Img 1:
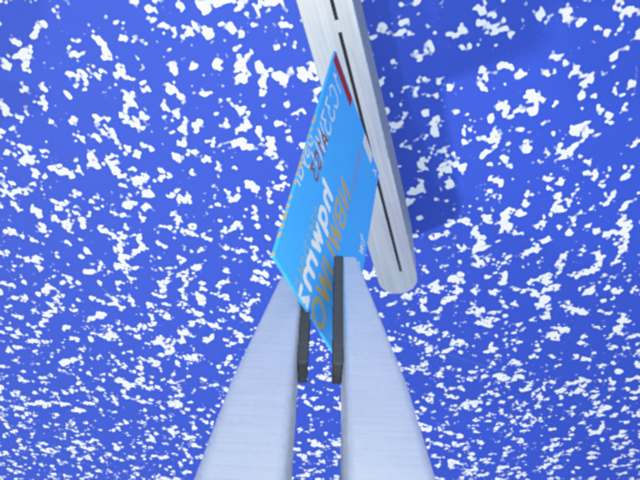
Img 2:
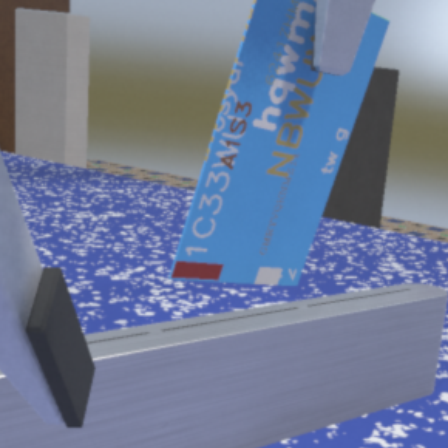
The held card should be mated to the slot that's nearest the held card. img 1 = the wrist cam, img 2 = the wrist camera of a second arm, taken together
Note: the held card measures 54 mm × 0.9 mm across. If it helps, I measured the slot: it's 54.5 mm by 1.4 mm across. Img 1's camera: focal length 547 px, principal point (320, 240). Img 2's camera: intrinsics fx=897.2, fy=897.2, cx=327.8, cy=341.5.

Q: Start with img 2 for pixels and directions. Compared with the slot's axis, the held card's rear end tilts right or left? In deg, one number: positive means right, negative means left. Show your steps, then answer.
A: Tip at (237, 282)
50 mm back along its center line: (290, 121)
If it were straight, that would be at (250, 112)
The difference has a component of 40.8 px right
At about 3.53 px/mm, that's 40.8 / 3.53 = 11.6 mm
Its rear end leans asin(11.6 / 50) = 13° that way, so its tip points left
Final answer: 13
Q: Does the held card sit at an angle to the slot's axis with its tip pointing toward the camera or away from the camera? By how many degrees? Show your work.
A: If it were straight, the held card would be seen about 76° from end-on
It's seen about 75° from end-on
Its rear end leans 76 - 75 = 1° toward the camera, so its tip points away from the camera
Final answer: 1 degree away
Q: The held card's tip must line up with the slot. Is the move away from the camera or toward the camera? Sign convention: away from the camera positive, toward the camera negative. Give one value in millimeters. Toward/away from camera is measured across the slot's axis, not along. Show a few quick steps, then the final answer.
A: Img 2: tip at (237, 282), slot at (234, 318)
Img 1: tip at (358, 117), slot at (358, 104)
Let g be the gap along the axis, d the offset away from img 2's camera, and s the offset to the right in img 2
s ≈ -0.1 mm
In img 2 it looks 10.7 mm out along the axis: 0.96 g + 0.28 d = 10.7
In img 1 it looks 0.2 mm across the axis (right is positive): 0.89 d - 0.46 s = 0.2
Solving: g = 11.1 mm, d = 0.2 mm
Final answer: -0.2
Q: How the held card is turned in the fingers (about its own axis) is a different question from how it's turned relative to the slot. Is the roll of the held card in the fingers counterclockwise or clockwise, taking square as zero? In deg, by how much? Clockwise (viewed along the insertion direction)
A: 21 degrees counterclockwise
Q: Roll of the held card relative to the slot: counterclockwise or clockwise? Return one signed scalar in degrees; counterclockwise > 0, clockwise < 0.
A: 2
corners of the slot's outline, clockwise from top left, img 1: (338, 35), (342, 34), (374, 163), (371, 163)
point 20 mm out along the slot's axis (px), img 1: (357, 128)
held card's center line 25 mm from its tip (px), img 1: (348, 164)
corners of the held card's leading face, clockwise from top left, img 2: (171, 278), (292, 285), (294, 286), (173, 280)
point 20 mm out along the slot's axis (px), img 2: (239, 254)
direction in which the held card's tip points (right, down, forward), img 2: [-0.33, 0.90, 0.28]
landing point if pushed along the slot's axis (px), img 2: (234, 318)
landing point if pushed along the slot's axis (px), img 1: (358, 104)
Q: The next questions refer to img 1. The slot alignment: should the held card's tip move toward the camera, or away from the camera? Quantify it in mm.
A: 0.0 mm
